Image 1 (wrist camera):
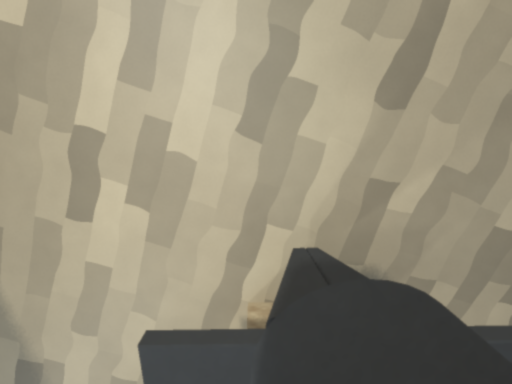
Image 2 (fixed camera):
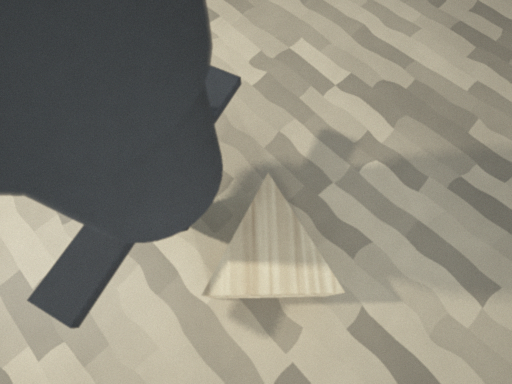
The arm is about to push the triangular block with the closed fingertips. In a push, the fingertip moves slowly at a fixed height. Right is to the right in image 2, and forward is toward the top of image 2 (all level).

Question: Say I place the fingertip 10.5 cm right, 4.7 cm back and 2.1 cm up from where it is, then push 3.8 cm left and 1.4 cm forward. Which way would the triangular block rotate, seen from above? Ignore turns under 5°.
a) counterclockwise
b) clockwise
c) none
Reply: b
